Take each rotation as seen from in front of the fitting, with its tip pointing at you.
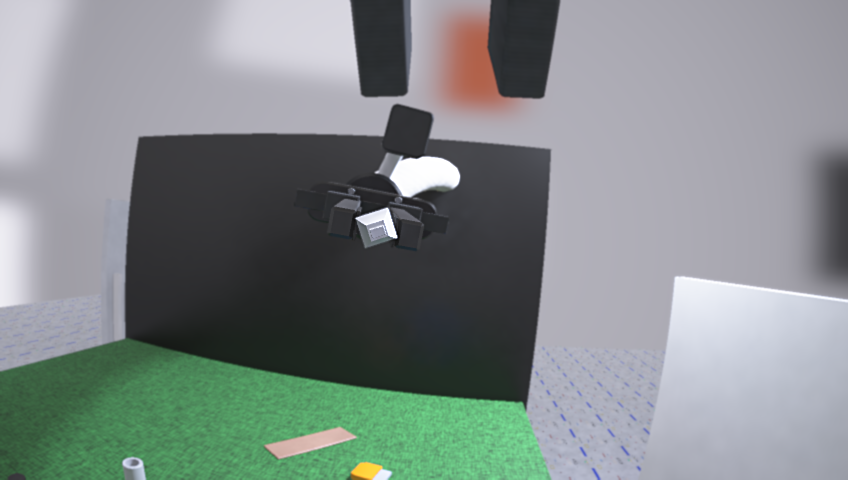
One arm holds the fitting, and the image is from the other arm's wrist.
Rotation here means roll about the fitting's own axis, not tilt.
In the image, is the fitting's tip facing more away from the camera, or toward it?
Toward

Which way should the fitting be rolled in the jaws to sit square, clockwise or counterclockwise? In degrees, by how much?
Clockwise, 28°

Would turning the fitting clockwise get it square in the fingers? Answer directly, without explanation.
Yes
